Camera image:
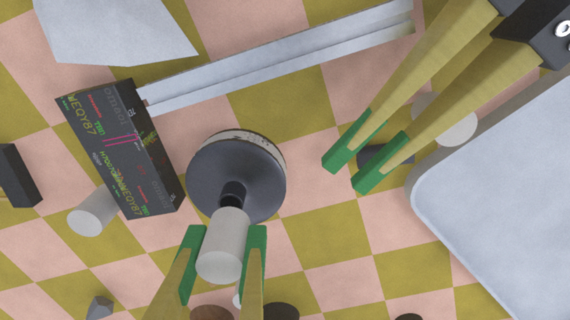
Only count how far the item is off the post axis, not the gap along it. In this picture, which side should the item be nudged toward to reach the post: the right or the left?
It should be nudged toward the left.
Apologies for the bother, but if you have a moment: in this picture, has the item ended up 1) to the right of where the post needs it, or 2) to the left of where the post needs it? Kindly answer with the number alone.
1
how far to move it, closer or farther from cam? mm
closer, 3.4 mm
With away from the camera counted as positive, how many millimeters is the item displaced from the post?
3.4 mm
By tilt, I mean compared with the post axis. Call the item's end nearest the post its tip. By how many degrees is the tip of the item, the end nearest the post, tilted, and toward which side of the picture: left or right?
2° to the left
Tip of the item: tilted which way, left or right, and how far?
2° to the left
